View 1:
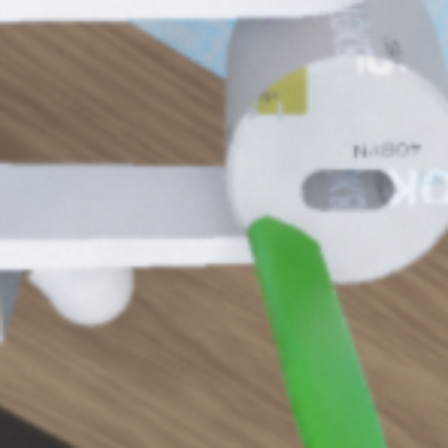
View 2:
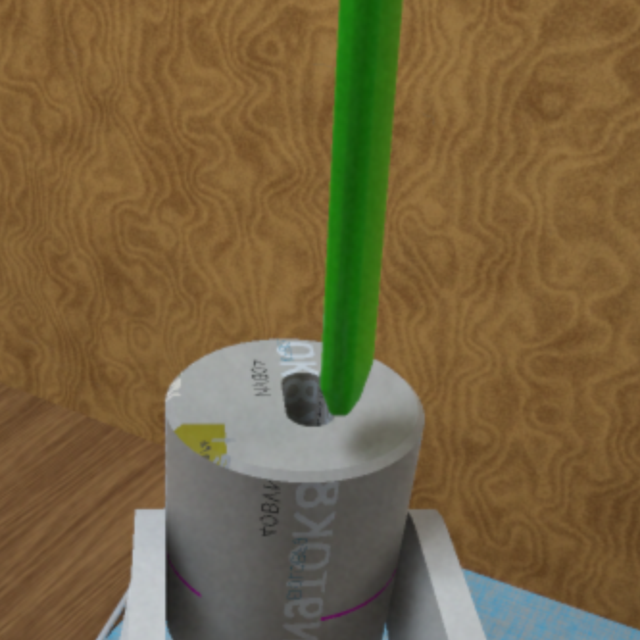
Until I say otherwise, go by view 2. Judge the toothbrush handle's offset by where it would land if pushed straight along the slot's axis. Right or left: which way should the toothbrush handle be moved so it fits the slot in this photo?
left
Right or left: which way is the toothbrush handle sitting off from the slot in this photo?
right
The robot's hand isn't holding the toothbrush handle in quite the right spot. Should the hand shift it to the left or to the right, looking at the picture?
It should shift it to the left.
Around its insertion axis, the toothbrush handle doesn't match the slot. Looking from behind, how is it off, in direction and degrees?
Clockwise by 26°
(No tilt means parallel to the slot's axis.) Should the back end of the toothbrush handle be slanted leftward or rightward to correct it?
It should be slanted rightward.
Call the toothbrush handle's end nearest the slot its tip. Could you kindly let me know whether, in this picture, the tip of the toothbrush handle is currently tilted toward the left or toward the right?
The tip is tilted toward the right.
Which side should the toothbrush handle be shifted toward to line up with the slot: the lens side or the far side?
the far side
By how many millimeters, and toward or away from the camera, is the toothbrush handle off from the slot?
9 mm toward the camera.
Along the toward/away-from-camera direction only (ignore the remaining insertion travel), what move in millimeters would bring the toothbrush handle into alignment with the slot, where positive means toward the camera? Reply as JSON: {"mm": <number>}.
{"mm": -9}
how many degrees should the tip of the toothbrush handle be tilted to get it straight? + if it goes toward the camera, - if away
-5°
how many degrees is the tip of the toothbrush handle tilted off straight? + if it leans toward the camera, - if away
+5°
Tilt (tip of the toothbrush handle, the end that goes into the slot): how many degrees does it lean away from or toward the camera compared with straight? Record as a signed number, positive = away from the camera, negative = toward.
-5°
